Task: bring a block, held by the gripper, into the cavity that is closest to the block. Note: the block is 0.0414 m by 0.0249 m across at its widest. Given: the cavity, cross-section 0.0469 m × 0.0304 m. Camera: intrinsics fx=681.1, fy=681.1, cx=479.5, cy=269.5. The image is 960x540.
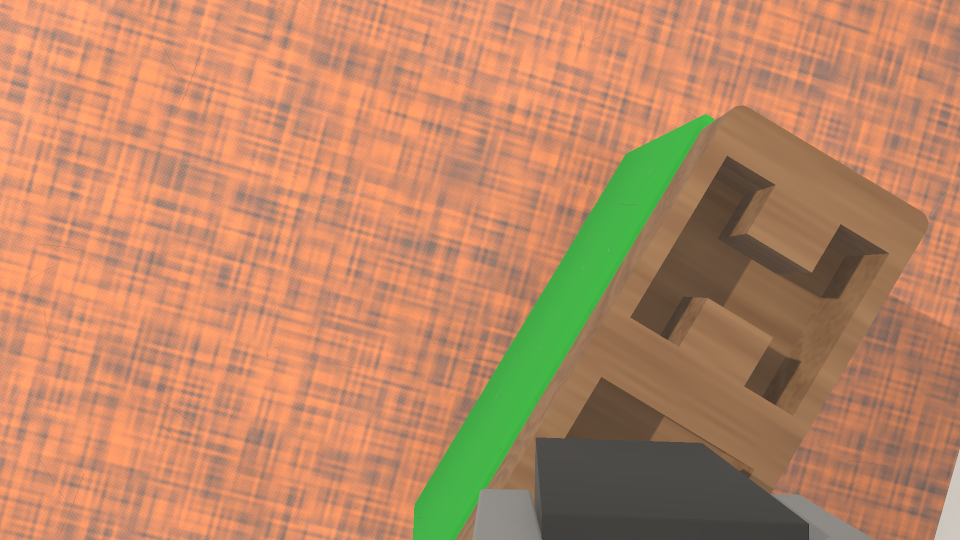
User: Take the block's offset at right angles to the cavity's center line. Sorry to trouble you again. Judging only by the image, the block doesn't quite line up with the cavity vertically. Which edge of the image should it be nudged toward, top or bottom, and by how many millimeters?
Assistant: Top, 2.1 mm
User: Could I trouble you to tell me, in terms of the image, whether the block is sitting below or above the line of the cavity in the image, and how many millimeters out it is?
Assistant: Below, 2.1 mm
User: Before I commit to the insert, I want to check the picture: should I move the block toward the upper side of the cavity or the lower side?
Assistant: Move it toward the upper side in the picture.
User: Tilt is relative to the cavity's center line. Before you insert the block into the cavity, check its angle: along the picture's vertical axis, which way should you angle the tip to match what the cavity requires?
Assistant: Up
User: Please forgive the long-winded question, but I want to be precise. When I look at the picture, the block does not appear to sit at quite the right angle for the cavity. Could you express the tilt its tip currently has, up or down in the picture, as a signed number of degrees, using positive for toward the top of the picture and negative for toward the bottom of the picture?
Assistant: -2°
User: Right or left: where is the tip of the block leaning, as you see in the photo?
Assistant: right
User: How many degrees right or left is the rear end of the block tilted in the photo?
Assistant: 4° left.
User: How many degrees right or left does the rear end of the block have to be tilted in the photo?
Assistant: 4° right.
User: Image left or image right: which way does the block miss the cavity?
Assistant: Image left
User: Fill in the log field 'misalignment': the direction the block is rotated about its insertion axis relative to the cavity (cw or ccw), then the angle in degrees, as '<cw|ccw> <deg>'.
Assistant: ccw 30
